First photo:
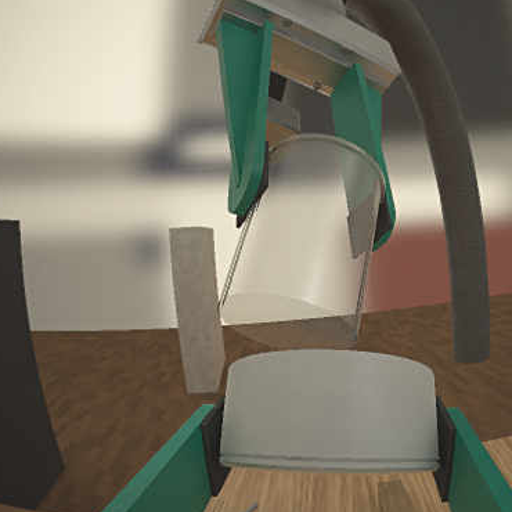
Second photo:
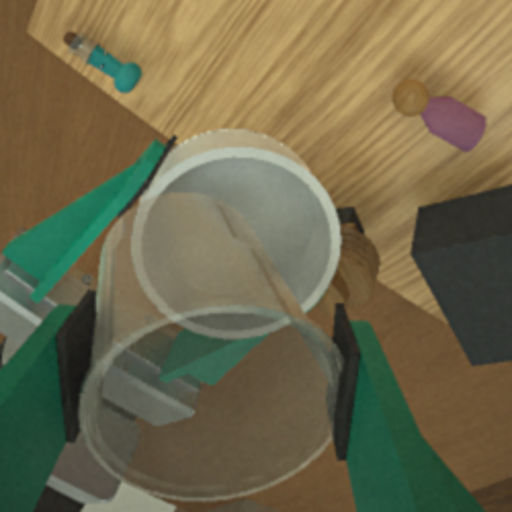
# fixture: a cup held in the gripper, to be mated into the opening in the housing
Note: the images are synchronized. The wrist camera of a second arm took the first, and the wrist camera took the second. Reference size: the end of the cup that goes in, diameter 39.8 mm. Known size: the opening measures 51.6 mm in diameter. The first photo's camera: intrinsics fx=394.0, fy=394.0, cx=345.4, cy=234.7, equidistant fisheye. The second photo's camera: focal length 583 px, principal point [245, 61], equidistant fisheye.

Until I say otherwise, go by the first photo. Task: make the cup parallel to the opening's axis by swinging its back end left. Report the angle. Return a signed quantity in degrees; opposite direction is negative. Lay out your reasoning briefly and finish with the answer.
Leading end at [286, 327]
50 mm back along its center line: [319, 194]
If it were straight, that would be at [299, 192]
The difference has a component of 19.7 px right
At about 2.88 px/mm, that's 19.7 / 2.88 = 6.8 mm
Its back end leans asin(6.8 / 50) = 8° that way, so its leading end points left
Final answer: +8

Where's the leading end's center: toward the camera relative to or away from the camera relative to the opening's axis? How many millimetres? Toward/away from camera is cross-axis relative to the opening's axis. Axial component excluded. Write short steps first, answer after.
The first photo: leading end at [286, 327], opening at [331, 381]
The second photo: leading end at [181, 266], opening at [237, 249]
Let g be the gap along the axis, d the offset away from the first photo's camera, and s the offset to the right in the first photo
s ≈ -13.3 mm
In the first photo it looks 14.6 mm out along the axis: 0.97 g - 0.25 d - 0.01 s = 14.6
In the second photo it looks -14.3 mm across the axis (right is positive): 0.64 d + 0.77 s = -14.3
Solving: g = 13.3 mm, d = -6.3 mm
Final answer: Toward, 6.3 mm
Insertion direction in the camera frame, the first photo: [-0.01, 0.81, -0.58]
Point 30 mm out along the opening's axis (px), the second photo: [247, 300]
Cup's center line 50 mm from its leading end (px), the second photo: [213, 397]
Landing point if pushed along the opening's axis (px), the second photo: [182, 246]
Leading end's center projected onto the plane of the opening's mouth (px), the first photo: [282, 373]
